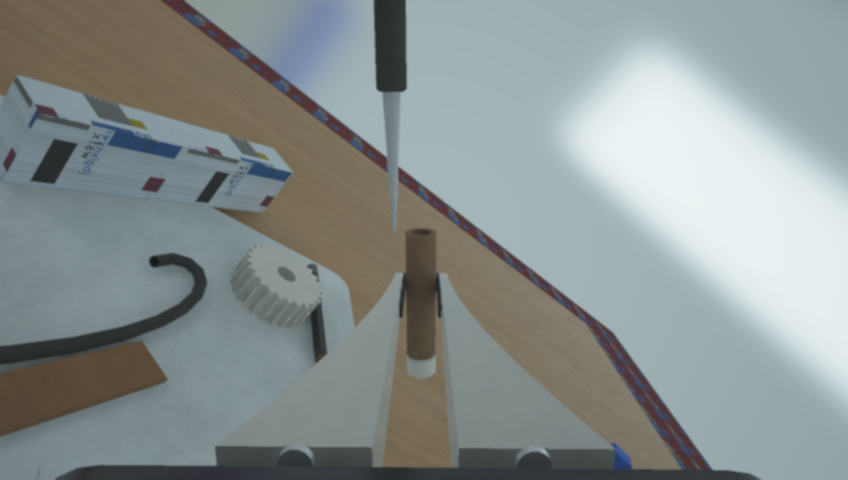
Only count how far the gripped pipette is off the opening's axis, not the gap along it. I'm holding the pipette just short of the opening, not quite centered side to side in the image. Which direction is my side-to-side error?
Leftward.
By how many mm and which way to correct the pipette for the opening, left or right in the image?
9.4 mm right
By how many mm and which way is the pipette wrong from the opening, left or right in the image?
9.4 mm left
